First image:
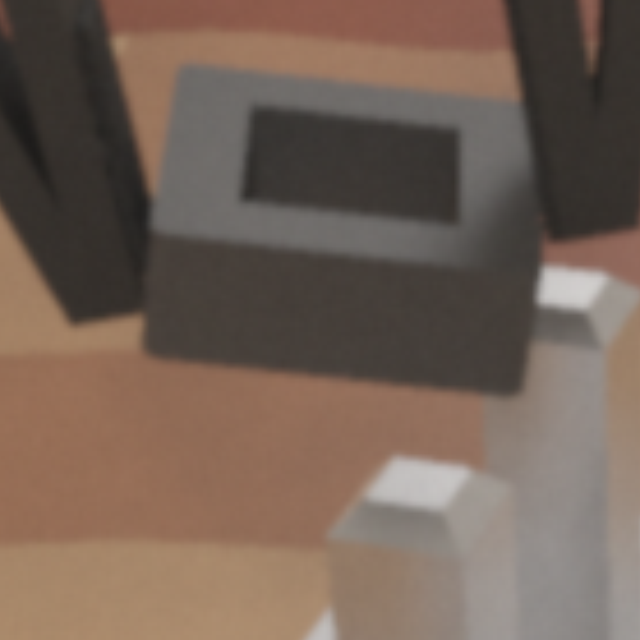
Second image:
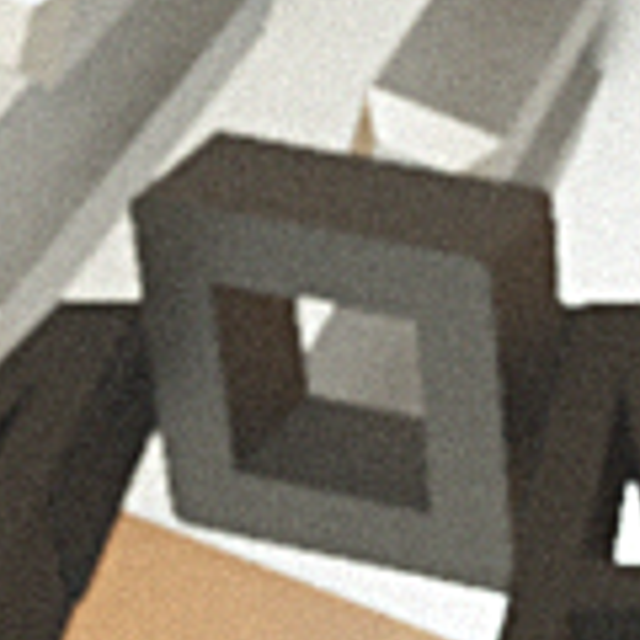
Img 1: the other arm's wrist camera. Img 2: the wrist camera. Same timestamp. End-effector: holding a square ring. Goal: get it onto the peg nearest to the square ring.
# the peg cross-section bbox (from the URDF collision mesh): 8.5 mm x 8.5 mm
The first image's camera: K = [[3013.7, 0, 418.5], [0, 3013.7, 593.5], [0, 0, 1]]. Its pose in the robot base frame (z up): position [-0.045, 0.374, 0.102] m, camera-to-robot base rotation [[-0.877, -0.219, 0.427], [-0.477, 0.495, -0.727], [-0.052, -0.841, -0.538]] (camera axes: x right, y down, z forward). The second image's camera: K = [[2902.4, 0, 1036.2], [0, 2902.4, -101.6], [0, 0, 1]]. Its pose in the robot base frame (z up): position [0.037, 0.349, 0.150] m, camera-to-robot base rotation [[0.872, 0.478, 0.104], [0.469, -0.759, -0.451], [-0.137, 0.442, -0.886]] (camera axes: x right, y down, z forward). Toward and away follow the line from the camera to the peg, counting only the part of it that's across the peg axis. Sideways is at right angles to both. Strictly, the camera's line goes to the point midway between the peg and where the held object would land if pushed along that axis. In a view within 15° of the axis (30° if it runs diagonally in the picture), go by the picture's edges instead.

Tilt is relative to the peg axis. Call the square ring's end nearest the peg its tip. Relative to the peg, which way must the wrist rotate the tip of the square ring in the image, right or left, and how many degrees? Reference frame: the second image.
Left, 10 degrees
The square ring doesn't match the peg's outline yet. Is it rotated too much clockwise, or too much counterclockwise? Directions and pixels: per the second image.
It's rotated too much counterclockwise.
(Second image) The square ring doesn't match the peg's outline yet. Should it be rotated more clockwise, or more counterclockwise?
It should be rotated more clockwise.
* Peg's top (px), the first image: (418, 483)
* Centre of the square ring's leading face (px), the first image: (337, 287)
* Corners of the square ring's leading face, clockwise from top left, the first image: (167, 182), (516, 221), (524, 403), (138, 360)
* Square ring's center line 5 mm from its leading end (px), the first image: (347, 207)
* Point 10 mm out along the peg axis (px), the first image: (409, 330)
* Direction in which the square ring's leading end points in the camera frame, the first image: [-0.12, 0.81, 0.57]
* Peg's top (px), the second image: (406, 188)
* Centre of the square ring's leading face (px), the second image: (396, 321)
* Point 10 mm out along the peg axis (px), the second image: (346, 285)
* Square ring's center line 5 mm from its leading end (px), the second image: (348, 371)
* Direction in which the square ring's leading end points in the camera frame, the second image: [0.31, -0.39, 0.87]
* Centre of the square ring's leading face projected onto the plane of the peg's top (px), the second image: (470, 194)
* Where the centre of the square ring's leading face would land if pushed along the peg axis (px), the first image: (352, 485)
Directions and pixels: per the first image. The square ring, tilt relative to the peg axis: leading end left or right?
Left
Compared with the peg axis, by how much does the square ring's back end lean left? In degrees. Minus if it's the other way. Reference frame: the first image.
-10
